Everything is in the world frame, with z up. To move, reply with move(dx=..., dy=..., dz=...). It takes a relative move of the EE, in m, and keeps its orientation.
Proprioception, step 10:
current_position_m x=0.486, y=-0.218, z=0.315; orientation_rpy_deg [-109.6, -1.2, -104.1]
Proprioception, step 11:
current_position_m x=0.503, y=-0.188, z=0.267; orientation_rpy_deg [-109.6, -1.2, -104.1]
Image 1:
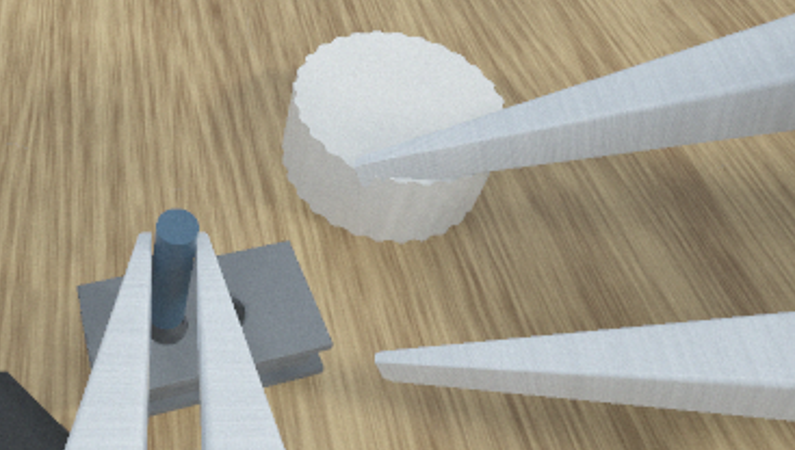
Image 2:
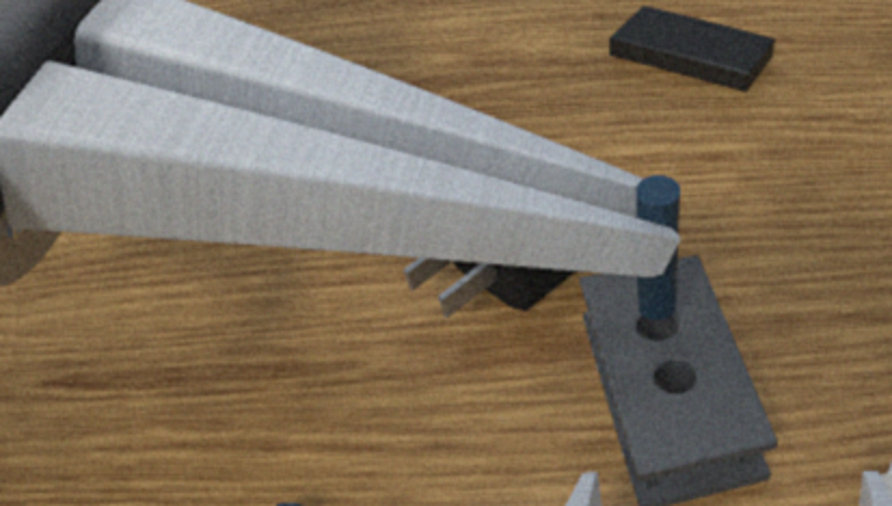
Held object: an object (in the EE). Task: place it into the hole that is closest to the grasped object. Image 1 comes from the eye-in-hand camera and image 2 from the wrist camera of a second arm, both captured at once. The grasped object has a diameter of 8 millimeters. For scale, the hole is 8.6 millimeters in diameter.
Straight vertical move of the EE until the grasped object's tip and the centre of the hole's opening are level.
move(dx=0.000, dy=0.000, dz=-0.006)
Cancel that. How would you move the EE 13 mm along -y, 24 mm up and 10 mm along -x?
move(dx=-0.010, dy=-0.013, dz=0.024)
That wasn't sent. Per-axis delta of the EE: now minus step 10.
x=0.017, y=0.030, z=-0.048
